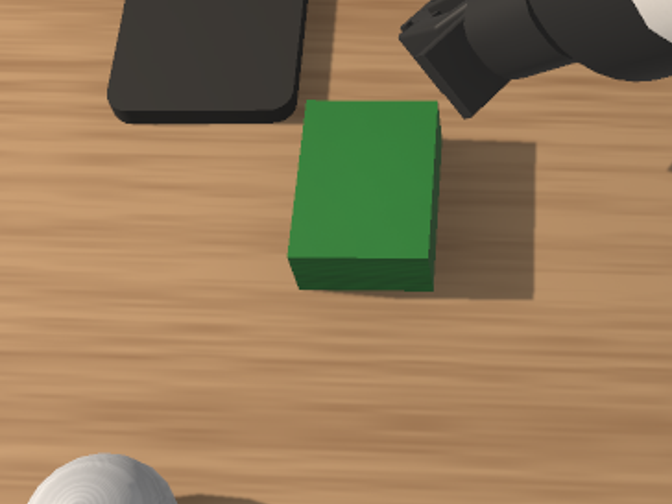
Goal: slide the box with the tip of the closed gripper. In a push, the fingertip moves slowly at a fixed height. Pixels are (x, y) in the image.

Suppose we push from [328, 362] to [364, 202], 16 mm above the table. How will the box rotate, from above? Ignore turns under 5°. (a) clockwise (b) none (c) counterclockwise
b

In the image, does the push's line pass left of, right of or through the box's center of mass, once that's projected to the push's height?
Through it

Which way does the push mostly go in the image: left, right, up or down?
up
